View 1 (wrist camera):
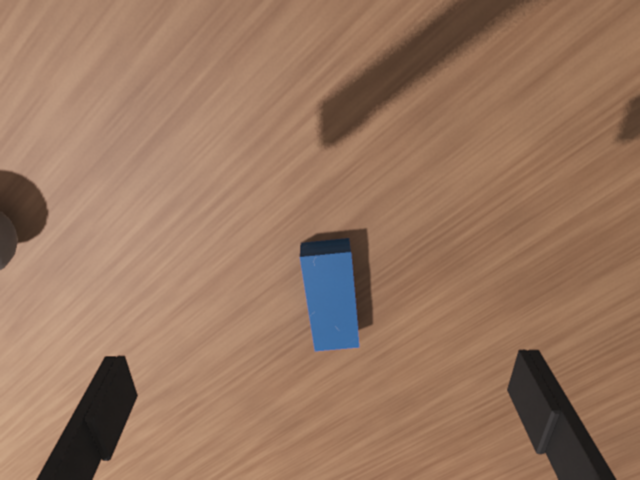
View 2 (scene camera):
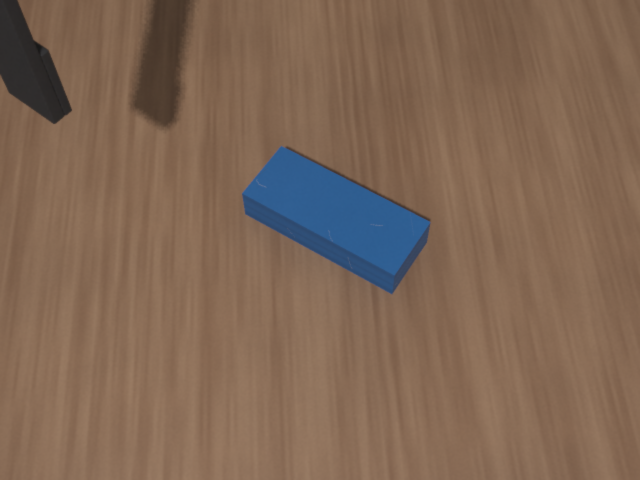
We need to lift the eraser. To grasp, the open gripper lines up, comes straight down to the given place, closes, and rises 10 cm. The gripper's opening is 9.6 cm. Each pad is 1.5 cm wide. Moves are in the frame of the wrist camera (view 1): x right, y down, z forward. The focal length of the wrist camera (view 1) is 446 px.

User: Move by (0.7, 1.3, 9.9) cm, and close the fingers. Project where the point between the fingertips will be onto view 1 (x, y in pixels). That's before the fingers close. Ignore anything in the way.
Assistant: (336, 338)

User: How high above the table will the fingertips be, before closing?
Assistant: 0.6 cm

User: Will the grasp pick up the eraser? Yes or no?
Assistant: Yes

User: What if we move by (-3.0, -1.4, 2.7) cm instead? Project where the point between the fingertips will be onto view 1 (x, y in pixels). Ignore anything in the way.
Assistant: (224, 303)

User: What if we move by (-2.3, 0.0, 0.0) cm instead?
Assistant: (232, 372)
